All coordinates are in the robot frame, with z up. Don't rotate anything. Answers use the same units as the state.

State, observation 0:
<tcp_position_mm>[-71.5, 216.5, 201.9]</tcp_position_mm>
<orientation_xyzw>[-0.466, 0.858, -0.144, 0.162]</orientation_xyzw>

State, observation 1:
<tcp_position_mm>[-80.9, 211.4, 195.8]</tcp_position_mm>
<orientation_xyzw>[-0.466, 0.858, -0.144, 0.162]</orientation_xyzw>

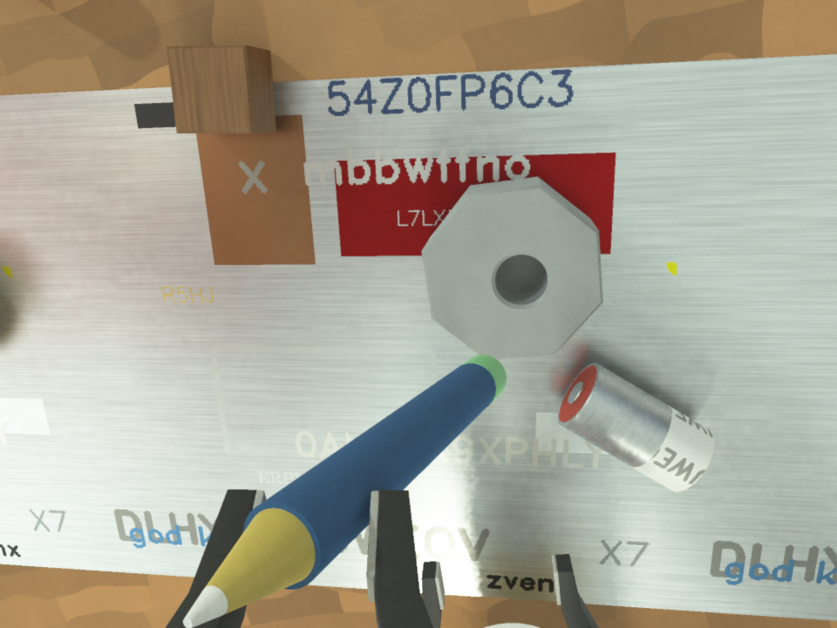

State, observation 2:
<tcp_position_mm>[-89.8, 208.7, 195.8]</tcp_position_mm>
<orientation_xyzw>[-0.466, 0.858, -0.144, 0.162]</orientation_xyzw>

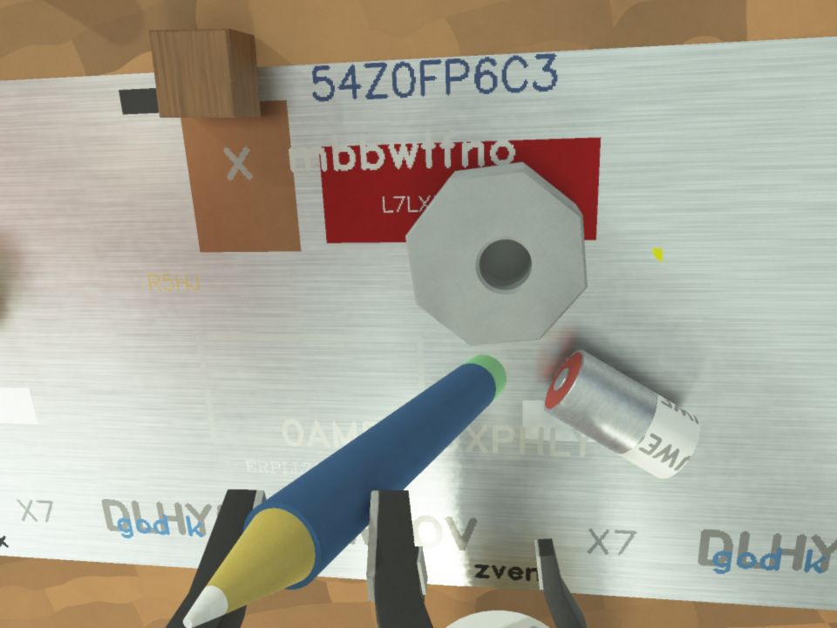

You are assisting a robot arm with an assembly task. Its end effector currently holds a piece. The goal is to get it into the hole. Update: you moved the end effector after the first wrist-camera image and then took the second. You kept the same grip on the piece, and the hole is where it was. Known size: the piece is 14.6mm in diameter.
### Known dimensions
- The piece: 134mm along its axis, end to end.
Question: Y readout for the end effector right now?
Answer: 208.7 mm

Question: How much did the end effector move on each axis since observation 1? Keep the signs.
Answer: [-8.9, -2.7, 0.0]

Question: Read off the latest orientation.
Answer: [-0.466, 0.858, -0.144, 0.162]
